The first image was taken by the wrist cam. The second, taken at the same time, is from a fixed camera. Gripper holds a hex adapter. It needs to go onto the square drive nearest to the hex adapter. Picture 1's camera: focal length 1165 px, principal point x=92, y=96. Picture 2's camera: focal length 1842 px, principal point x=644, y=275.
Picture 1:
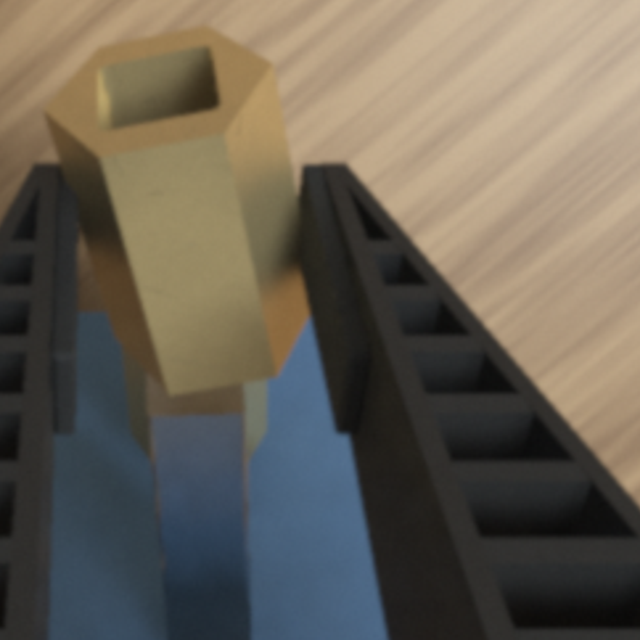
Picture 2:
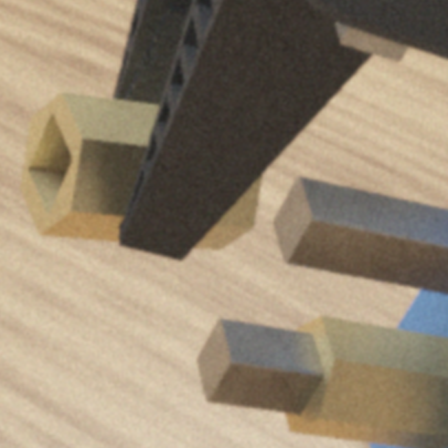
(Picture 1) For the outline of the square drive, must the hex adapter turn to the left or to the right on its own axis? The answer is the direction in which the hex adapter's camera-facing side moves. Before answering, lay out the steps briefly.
Across its leading end, its midline runs from x=121, y=337 to x=310, y=305
Matched to the square drive, that would run from x=121, y=335 to x=311, y=307
So it's rolled about 2° to the right
Answer: left
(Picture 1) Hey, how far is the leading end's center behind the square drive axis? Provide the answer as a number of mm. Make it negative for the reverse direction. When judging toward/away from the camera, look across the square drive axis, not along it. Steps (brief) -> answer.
Picture 1: leading end at x=214, y=321, square drive at x=194, y=378
Picture 2: leading end at x=231, y=184, square drive at x=291, y=219
Let g be the gap along the axis, d the offset away from picture 1's camera, and s the offset to the right in picture 1
s ≈ 3.0 mm
In picture 1 it looks 6.7 mm out along the axis: 0.68 g + 0.73 d - 0.01 s = 6.7
In picture 2 it looks -4.2 mm across the axis (down is positive): 0.79 d - 0.61 s = -4.2
Solving: g = 13.1 mm, d = -3.0 mm
Answer: -3.0
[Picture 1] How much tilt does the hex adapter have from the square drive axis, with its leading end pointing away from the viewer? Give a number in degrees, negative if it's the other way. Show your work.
If it were straight, the hex adapter would be seen about 46° from end-on
It's seen about 46° from end-on
Its back end leans 46 - 46 = 0°
Answer: 0
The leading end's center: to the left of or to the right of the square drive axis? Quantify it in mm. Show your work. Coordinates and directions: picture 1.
Leading end at x=214, y=321, square drive at x=194, y=378
Gap along the axis ≈ 13.2 mm
Pushed straight on, it lands at x=218, y=394
Its miss has a component of 22.9 px to the right
Scale that way ≈ 7.62 px/mm
Offset = 22.9 / 7.62 = 3.0 mm
Answer: right, 3.0 mm
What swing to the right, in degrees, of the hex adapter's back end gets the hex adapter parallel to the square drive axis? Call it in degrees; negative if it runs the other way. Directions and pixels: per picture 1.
8
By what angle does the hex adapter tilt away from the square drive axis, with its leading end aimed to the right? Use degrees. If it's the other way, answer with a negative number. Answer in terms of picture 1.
8
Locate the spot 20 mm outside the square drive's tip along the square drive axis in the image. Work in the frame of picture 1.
x=187, y=264
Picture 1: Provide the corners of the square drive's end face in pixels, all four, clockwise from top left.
x=146, y=345, x=239, y=341, x=246, y=413, x=146, y=417
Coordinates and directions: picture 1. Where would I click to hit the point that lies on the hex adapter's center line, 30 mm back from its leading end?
x=166, y=128
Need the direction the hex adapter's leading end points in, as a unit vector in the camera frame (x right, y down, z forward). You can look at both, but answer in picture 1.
[0.23, 0.82, 0.53]
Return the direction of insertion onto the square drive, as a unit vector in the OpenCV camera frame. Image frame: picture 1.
[0.09, 0.83, 0.55]
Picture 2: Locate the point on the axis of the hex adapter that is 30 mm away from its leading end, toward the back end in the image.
x=80, y=167
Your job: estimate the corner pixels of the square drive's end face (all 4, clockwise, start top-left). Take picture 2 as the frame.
x=298, y=173, x=312, y=217, x=285, y=266, x=272, y=221
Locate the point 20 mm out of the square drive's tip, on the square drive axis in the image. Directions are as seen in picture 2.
x=193, y=199
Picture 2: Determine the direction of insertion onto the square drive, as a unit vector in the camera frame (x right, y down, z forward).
[0.80, 0.17, 0.58]
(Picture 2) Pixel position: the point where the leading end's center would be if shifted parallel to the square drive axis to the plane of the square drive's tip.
x=295, y=197
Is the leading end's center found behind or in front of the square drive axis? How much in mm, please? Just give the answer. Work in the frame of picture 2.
behind, 0.6 mm
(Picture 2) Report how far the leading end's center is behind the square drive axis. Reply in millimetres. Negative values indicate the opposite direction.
0.6
